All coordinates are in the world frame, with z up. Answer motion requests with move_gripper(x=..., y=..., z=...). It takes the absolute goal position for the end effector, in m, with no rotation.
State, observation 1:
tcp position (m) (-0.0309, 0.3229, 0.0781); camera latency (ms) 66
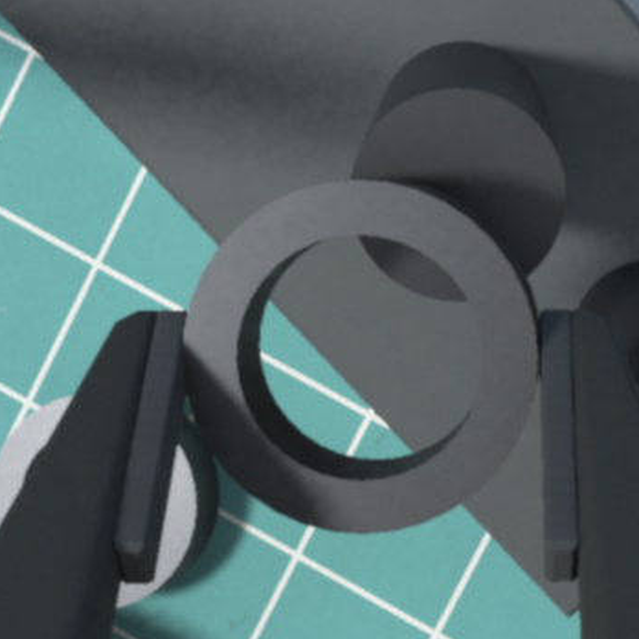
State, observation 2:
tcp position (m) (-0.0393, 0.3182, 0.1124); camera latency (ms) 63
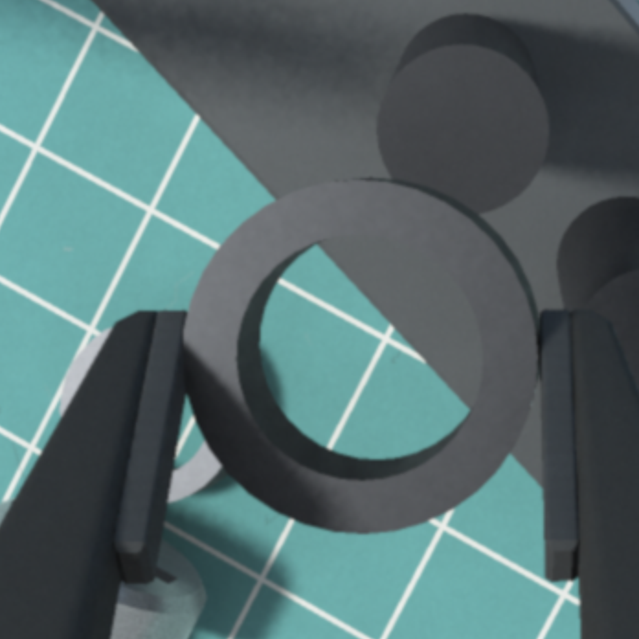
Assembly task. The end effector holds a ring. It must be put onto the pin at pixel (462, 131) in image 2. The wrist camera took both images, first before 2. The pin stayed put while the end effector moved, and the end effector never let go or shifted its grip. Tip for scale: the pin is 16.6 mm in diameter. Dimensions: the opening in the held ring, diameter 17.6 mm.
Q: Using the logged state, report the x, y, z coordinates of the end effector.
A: (-0.0393, 0.3182, 0.1124)
